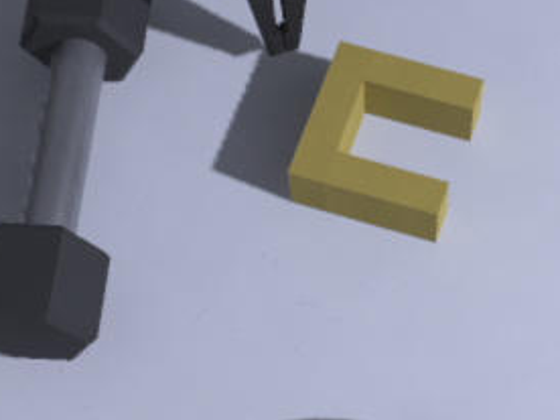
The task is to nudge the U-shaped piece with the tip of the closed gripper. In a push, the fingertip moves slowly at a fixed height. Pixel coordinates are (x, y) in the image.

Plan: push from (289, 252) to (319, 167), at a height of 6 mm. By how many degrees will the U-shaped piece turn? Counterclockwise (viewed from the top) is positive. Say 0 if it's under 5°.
-14
